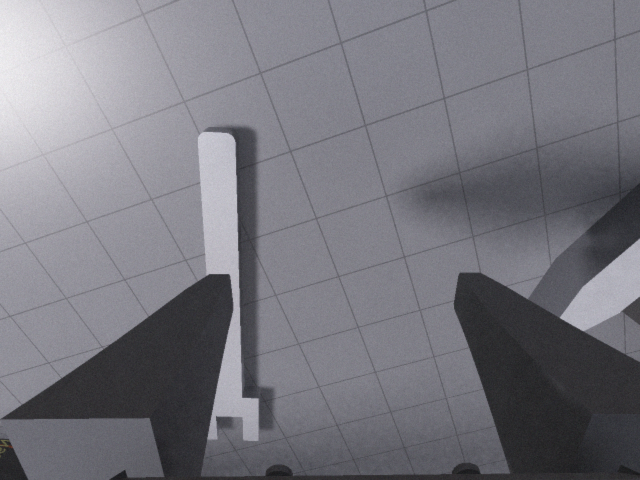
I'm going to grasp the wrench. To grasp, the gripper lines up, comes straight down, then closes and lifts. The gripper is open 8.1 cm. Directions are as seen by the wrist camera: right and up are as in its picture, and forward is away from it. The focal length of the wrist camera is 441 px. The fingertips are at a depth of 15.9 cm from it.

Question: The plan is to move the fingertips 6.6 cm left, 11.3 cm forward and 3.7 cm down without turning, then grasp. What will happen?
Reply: It's held firmly, and lifts cleanly.
